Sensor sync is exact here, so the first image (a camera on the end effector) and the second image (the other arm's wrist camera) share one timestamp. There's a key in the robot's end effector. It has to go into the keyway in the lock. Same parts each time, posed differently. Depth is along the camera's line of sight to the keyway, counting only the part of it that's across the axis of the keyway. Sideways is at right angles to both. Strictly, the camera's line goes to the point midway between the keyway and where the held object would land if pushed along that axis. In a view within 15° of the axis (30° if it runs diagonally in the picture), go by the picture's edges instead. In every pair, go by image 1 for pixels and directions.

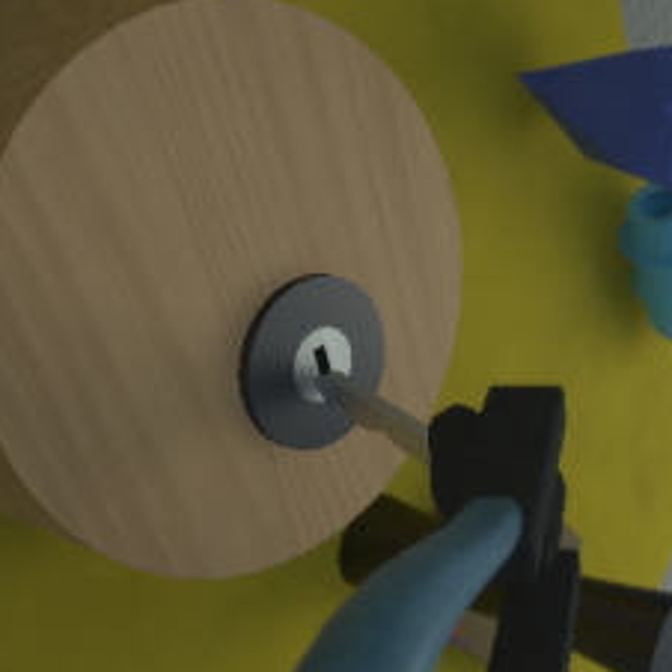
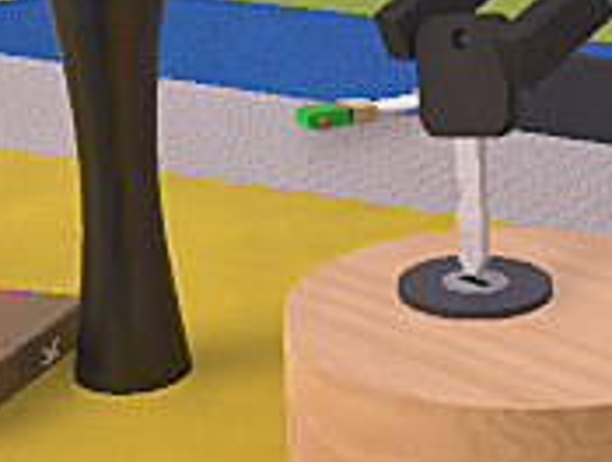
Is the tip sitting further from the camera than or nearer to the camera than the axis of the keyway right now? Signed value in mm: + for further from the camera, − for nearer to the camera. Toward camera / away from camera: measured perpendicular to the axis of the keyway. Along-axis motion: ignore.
0
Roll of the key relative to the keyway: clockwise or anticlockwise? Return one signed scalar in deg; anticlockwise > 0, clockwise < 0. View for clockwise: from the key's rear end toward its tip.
0
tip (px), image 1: [320, 380]
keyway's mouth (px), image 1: [323, 364]

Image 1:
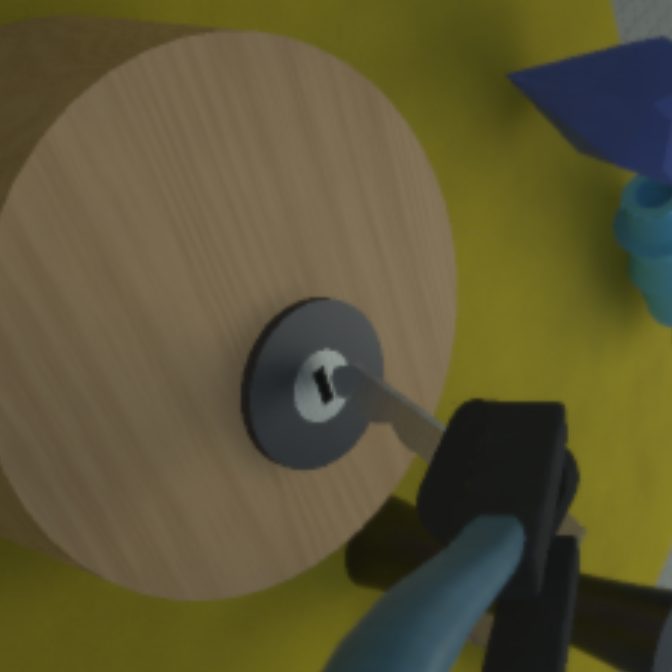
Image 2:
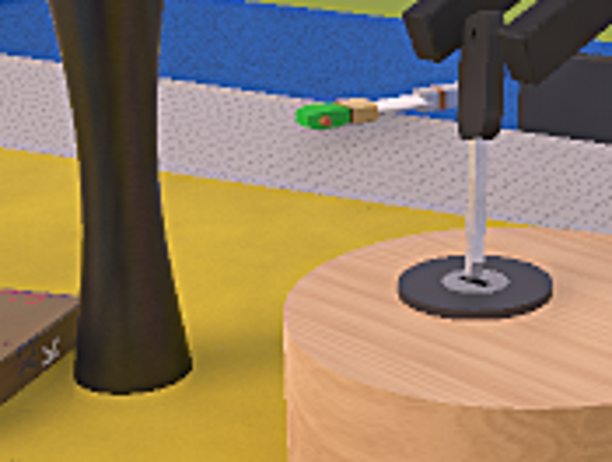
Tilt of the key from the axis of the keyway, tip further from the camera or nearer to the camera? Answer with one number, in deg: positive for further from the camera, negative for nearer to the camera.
3
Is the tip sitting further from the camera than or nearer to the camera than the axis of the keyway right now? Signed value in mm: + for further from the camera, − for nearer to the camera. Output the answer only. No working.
1
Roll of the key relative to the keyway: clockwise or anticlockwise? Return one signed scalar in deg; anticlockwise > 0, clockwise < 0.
-34
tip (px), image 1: [338, 372]
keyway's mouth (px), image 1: [323, 386]

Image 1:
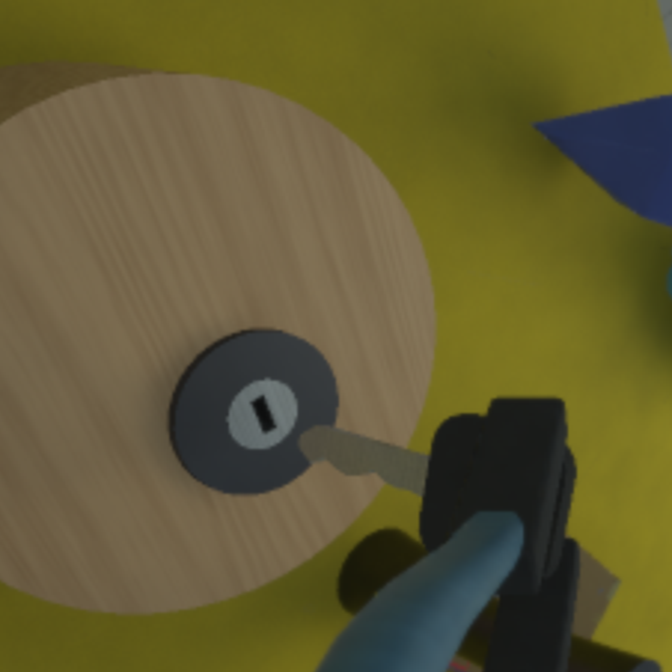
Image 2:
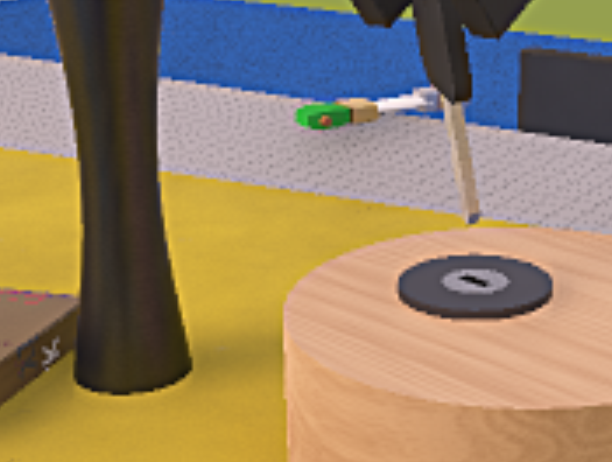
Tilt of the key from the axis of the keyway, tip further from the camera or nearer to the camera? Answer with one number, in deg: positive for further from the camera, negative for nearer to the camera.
-9
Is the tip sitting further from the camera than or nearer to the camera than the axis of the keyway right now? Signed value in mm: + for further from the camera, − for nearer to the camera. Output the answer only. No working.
1
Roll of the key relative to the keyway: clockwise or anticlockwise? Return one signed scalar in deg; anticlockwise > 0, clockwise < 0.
-30
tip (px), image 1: [304, 440]
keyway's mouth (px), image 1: [263, 414]

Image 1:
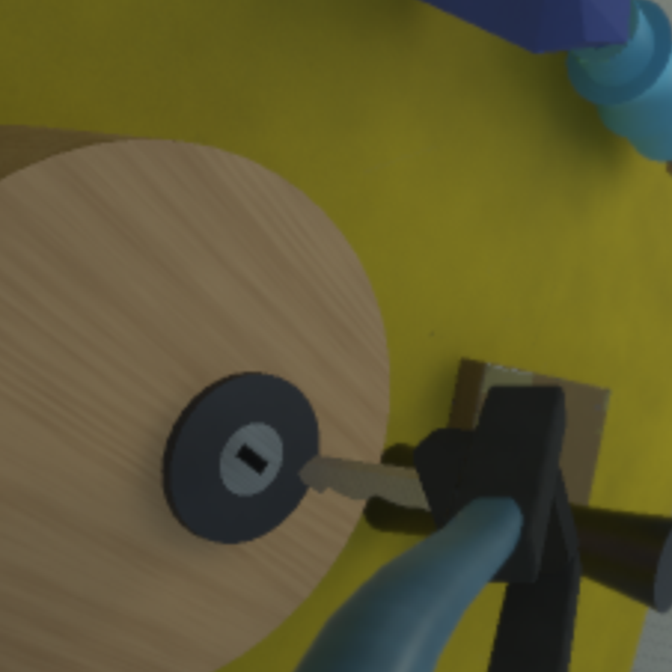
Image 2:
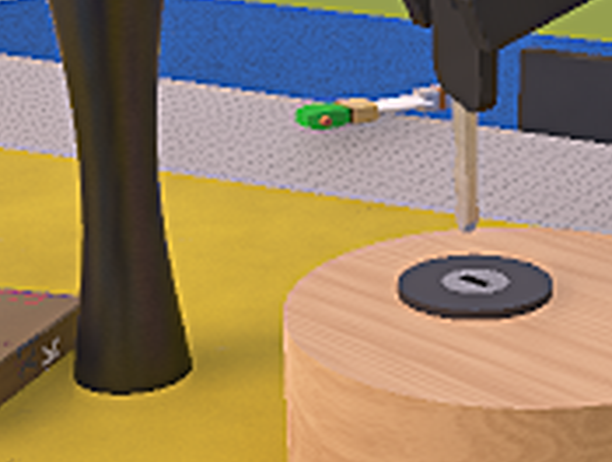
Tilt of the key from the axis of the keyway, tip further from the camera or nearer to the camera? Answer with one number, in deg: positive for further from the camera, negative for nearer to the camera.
1
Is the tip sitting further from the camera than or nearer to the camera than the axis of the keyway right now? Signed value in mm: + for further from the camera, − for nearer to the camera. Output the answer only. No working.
2
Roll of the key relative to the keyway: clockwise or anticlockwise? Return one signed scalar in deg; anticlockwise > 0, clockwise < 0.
-25
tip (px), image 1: [305, 473]
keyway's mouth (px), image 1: [252, 459]

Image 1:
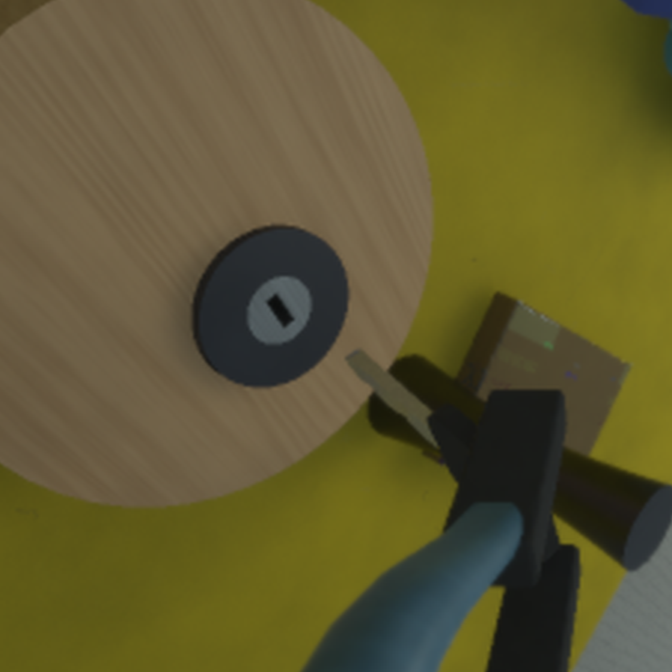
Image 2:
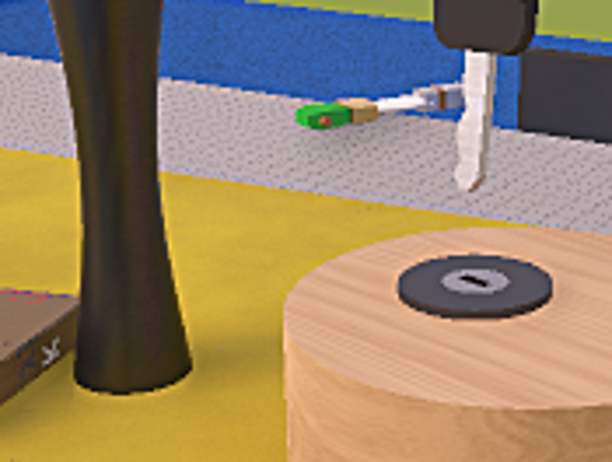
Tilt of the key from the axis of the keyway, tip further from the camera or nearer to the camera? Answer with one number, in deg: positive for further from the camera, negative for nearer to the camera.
1
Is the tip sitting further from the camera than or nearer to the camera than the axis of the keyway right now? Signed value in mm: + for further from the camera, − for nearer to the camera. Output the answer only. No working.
2
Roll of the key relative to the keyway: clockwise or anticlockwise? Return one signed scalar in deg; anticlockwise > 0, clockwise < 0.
-2
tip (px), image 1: [352, 357]
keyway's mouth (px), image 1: [280, 310]

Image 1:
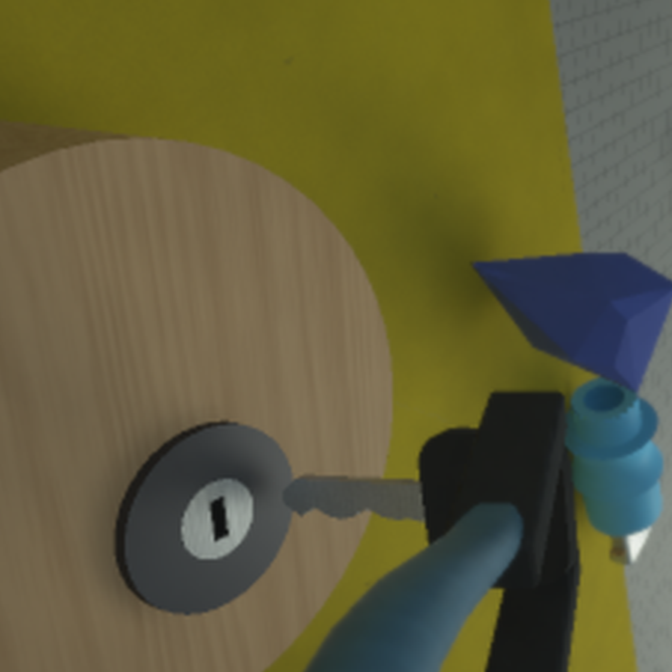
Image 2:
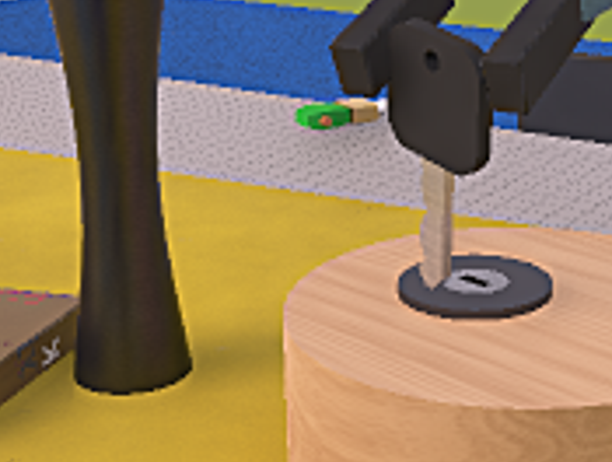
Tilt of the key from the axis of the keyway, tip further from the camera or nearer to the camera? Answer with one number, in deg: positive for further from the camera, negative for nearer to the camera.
-1
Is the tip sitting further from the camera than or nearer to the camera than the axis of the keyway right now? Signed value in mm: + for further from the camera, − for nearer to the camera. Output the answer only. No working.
9
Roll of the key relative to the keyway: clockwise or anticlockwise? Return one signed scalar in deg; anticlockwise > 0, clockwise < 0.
-4
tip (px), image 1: [287, 495]
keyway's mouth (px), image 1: [218, 519]
